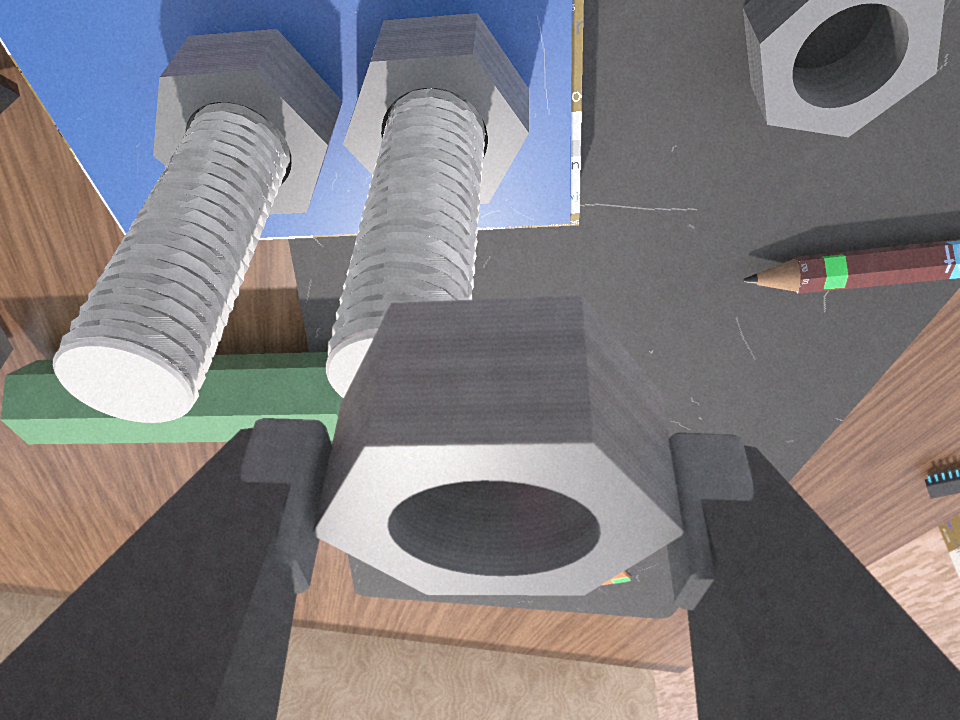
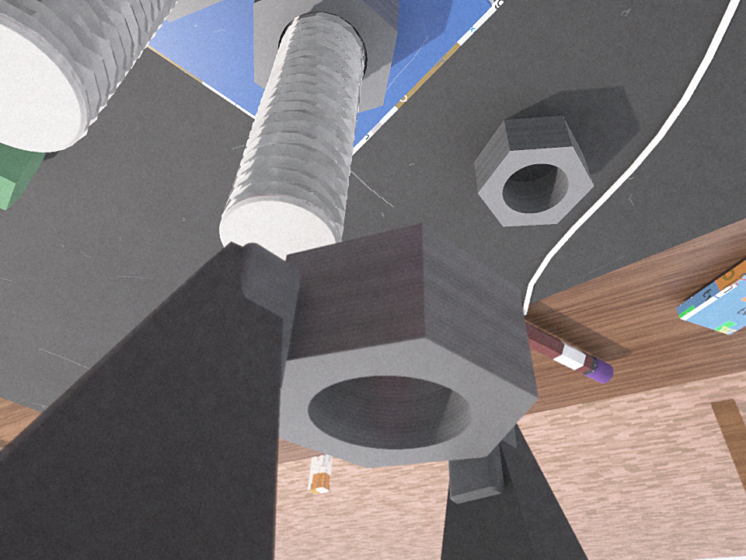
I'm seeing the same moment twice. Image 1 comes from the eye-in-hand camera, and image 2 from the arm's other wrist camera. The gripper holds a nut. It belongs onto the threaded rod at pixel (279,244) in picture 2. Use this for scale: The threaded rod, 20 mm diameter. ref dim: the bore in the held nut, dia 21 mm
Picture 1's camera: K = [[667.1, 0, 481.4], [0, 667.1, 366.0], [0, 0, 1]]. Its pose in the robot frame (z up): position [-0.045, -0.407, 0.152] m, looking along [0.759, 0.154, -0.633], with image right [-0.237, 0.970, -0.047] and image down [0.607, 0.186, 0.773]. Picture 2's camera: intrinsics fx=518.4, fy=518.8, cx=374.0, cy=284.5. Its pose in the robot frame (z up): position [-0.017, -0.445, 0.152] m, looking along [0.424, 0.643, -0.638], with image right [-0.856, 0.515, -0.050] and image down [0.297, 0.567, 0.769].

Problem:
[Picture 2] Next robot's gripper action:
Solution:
Move the nut 18.4 mm to the left. Then push it straight on.

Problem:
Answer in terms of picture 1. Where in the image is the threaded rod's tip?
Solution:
(394,381)

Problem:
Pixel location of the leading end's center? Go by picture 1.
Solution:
(497,396)

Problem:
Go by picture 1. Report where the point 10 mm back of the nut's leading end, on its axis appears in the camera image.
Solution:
(495,472)

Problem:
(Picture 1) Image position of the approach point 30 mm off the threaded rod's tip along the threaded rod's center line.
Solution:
(359,594)

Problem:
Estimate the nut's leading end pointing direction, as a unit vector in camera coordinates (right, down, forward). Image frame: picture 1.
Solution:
[0.04, -0.77, 0.64]

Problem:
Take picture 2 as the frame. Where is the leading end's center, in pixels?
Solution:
(392,310)

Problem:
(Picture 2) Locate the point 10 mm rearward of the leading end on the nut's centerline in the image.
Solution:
(390,369)

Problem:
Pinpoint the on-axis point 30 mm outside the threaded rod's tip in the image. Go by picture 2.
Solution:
(238,420)

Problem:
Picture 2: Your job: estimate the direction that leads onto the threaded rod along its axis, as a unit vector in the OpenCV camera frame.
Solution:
[0.05, -0.77, 0.64]

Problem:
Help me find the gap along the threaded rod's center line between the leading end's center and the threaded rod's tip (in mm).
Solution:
10.5

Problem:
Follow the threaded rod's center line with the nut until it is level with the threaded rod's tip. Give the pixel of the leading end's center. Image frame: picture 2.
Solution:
(394,258)

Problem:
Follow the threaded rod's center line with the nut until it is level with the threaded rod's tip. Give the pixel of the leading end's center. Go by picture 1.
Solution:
(500,329)

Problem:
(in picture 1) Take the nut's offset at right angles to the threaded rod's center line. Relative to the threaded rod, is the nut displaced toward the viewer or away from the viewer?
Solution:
Toward the viewer

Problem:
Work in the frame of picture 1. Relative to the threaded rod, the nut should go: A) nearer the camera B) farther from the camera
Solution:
B
